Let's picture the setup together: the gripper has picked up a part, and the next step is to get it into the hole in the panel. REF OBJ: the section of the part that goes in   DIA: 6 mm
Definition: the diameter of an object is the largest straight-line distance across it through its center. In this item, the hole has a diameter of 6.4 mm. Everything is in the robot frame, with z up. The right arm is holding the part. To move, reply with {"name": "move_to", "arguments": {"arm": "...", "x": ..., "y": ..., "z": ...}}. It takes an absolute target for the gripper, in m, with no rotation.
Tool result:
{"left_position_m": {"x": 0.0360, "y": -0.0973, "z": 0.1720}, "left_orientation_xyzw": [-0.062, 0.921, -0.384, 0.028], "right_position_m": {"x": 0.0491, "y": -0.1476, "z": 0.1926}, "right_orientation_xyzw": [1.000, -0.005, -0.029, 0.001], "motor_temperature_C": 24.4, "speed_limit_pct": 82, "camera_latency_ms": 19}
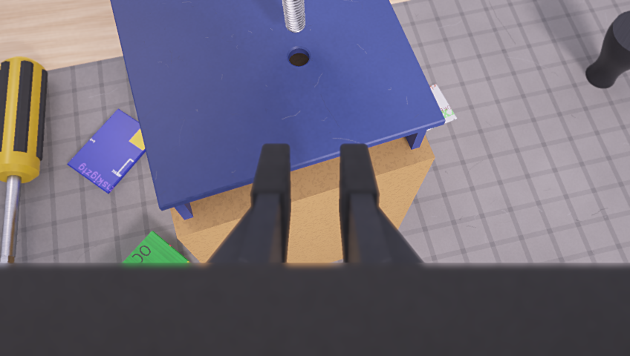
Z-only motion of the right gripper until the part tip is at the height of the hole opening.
{"name": "move_to", "arguments": {"arm": "right", "x": 0.0491, "y": -0.1476, "z": 0.1842}}
